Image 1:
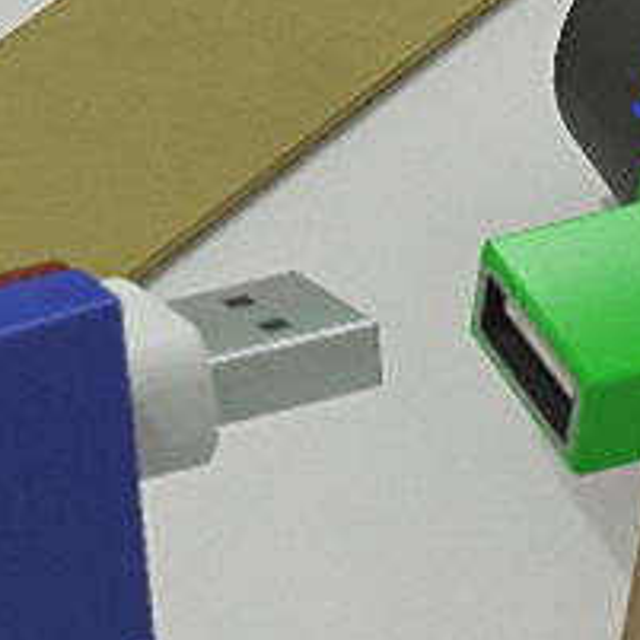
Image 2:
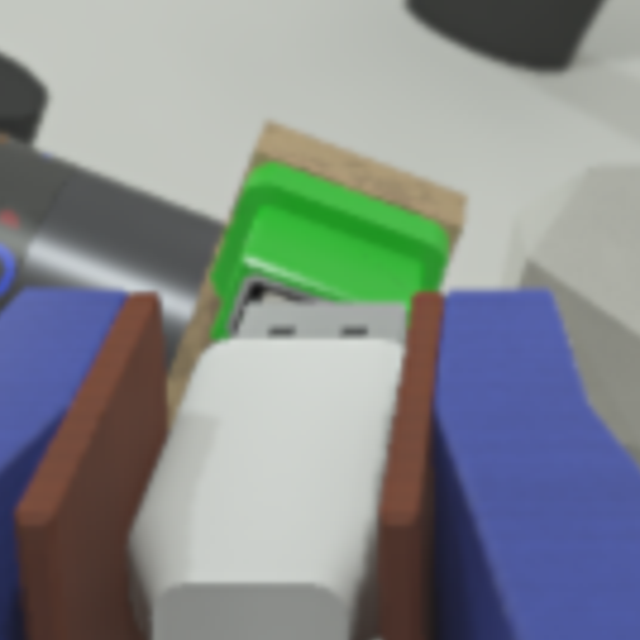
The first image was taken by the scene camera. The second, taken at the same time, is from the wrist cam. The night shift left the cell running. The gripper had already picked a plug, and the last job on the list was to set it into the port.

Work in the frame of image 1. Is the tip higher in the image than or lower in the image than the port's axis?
higher
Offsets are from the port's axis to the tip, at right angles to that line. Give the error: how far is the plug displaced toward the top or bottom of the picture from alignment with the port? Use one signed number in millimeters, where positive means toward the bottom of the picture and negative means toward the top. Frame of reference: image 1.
-5 mm
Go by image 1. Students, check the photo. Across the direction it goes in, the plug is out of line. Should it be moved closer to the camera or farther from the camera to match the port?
Farther
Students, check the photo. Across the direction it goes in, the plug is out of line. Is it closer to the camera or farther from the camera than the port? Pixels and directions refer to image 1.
Closer
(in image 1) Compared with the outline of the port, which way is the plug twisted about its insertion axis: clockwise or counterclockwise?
It's twisted counterclockwise.
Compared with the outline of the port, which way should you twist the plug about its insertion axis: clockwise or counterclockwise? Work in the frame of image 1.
Twist it clockwise.
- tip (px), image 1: [340, 326]
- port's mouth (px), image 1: [527, 358]
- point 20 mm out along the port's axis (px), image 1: [249, 427]
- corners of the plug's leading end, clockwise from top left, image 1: [297, 268], [379, 320], [384, 387], [302, 332]
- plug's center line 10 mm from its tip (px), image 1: [197, 361]
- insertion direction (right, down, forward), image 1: [0.94, -0.24, 0.23]
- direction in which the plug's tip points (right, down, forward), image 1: [0.94, -0.24, 0.23]
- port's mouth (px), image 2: [313, 331]
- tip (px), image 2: [326, 329]
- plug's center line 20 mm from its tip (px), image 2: [296, 449]
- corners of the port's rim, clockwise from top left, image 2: [252, 278], [394, 331], [372, 383], [231, 331]
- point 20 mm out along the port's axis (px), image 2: [283, 440]
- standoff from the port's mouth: 14 mm
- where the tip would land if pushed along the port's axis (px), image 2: [344, 259]
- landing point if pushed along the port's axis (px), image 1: [542, 277]
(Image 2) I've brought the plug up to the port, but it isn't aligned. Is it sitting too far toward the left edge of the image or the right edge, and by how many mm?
The right edge, 1 mm
